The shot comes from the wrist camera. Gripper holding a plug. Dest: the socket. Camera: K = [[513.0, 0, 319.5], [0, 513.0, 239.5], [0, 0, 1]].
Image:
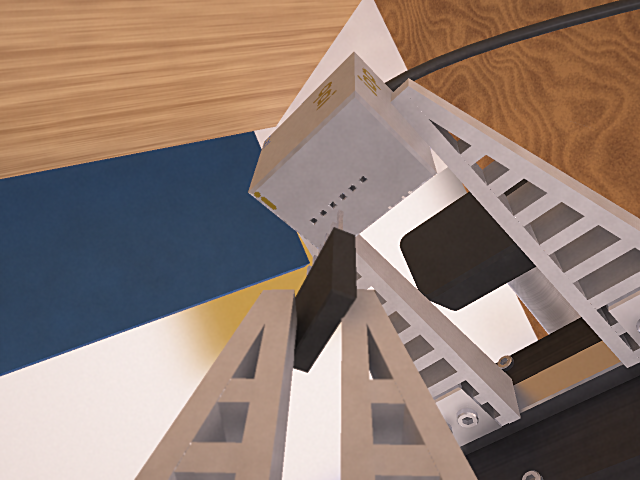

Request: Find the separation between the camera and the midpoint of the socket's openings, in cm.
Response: 9.5 cm
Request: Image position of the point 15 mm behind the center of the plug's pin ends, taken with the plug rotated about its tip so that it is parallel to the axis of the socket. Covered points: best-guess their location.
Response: (320, 300)
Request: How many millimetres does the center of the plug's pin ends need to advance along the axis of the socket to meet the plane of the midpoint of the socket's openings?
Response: 10.2 mm
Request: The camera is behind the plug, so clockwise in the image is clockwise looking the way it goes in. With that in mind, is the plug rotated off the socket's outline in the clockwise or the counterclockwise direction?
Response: It's rotated off in the counterclockwise direction.
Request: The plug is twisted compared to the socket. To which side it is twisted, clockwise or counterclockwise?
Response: Counterclockwise
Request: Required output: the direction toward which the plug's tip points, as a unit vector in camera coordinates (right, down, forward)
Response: [0.04, -0.58, 0.81]
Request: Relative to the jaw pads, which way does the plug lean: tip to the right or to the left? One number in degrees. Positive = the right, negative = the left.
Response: 0
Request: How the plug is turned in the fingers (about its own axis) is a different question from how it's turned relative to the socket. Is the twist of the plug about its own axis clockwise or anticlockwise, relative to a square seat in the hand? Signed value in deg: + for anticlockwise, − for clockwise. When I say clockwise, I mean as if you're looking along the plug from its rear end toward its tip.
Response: -26
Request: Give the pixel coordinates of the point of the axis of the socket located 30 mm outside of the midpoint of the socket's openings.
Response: (333, 315)
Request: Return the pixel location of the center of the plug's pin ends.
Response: (324, 240)
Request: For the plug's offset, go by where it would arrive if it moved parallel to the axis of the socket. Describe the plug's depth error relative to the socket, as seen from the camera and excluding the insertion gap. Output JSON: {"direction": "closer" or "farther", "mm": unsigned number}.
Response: {"direction": "farther", "mm": 1.8}
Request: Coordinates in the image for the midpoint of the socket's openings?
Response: (337, 201)
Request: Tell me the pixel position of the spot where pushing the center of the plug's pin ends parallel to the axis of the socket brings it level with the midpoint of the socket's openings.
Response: (326, 208)
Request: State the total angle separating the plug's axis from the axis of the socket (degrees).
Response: 0
